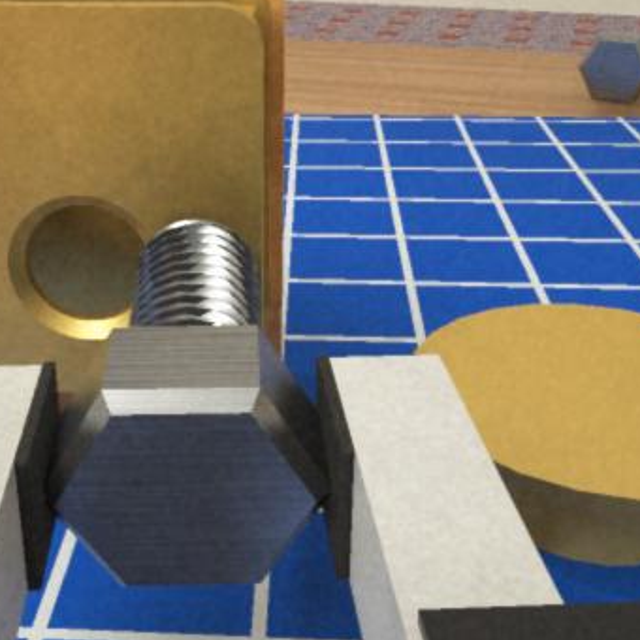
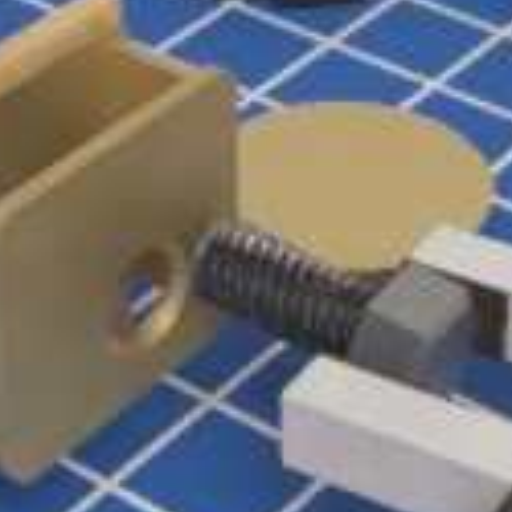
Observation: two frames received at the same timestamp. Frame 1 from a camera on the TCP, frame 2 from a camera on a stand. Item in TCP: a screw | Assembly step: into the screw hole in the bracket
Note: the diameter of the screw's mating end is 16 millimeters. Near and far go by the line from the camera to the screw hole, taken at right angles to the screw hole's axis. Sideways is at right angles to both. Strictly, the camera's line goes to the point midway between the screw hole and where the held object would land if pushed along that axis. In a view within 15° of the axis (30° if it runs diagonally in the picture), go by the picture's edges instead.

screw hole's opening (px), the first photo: (84, 269)
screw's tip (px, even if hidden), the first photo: (197, 268)
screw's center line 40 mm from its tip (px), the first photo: (187, 466)
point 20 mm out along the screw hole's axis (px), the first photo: (49, 336)
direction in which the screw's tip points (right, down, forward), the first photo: [-0.02, -0.51, 0.86]
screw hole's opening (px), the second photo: (147, 300)
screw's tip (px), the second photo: (211, 254)
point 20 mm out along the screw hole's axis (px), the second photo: (242, 347)
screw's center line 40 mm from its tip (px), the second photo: (412, 357)
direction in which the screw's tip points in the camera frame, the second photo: [-0.83, -0.43, 0.34]
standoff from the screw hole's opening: 1 mm
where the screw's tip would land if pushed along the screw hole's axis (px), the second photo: (206, 251)
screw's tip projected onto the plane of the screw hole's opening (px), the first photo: (198, 265)
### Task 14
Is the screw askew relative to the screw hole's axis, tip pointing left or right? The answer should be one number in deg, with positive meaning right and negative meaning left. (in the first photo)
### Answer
-7
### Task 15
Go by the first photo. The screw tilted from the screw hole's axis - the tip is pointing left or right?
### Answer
left
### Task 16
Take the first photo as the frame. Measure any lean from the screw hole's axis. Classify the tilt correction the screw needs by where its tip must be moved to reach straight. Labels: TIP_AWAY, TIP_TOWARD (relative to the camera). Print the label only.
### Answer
TIP_AWAY
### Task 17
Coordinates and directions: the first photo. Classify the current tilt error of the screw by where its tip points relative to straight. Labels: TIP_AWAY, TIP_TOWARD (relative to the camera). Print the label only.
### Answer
TIP_TOWARD
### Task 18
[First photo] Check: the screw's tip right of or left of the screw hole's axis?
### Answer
right
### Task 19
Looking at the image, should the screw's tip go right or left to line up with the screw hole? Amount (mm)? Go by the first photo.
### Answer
left, 14 mm
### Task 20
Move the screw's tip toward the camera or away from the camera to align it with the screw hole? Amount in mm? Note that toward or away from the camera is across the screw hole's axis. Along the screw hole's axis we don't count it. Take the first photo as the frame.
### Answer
away, 7 mm
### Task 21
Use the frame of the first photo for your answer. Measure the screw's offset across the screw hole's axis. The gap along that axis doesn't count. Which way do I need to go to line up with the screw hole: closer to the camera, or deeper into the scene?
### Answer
Deeper into the scene.
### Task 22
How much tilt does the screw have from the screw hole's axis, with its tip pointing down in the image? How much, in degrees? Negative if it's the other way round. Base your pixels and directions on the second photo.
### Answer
-1
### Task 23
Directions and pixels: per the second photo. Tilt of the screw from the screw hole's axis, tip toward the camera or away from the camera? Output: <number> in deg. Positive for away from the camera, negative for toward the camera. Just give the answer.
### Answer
-8
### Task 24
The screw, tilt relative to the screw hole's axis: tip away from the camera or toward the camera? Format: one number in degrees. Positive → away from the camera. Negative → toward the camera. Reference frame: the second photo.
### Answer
-8
